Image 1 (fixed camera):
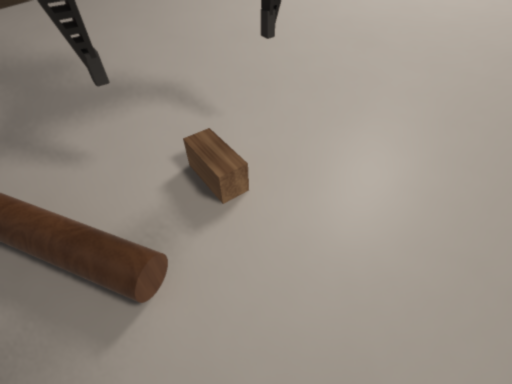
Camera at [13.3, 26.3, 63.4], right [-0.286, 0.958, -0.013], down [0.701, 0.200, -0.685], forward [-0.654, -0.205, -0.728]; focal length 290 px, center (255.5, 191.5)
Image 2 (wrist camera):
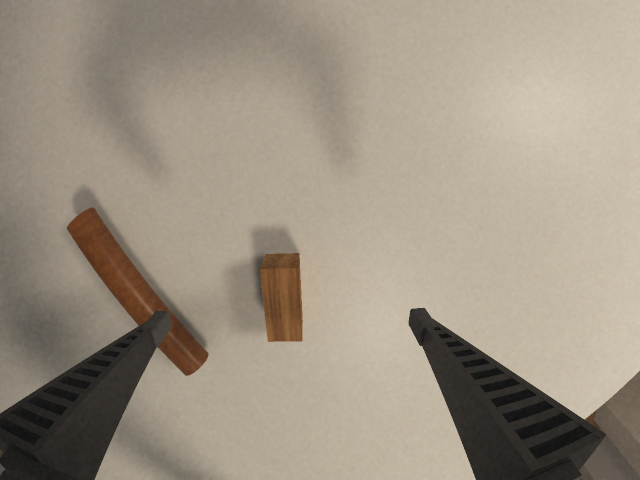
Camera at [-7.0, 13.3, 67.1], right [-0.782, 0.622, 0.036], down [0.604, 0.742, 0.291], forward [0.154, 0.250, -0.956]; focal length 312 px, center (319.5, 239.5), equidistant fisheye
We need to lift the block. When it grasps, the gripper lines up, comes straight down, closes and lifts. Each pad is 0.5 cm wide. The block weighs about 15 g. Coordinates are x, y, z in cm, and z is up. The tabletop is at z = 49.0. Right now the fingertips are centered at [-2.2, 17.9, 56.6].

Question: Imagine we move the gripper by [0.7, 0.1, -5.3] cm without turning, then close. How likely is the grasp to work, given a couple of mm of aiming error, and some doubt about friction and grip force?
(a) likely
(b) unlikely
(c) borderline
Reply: c
